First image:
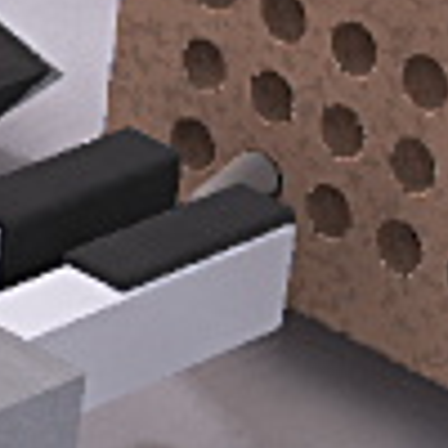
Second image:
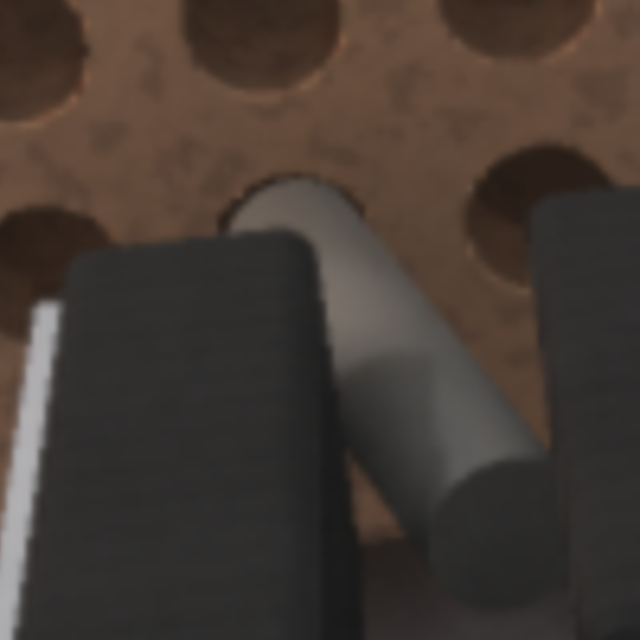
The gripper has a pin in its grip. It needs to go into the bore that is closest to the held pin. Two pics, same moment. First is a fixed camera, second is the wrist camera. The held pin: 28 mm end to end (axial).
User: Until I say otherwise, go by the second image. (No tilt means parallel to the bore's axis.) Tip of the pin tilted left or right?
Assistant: Left
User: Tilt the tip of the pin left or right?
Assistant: Right
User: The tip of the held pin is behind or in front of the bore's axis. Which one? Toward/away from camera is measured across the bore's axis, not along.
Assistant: in front
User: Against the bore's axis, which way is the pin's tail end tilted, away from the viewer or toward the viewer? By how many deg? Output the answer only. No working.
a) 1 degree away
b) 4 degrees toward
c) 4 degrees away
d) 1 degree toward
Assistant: b
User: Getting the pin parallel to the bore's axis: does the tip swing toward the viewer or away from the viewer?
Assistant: toward
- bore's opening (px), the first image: [259, 178]
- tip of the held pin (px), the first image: [254, 175]
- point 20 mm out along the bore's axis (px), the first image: [148, 224]
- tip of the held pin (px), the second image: [292, 245]
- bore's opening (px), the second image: [295, 250]
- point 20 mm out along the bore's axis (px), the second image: [294, 481]
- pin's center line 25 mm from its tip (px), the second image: [478, 495]
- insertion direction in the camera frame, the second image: [-0.02, -0.38, 0.93]
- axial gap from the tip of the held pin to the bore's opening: 1 mm
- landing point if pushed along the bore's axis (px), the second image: [293, 235]
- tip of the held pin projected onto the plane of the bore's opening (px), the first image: [260, 172]
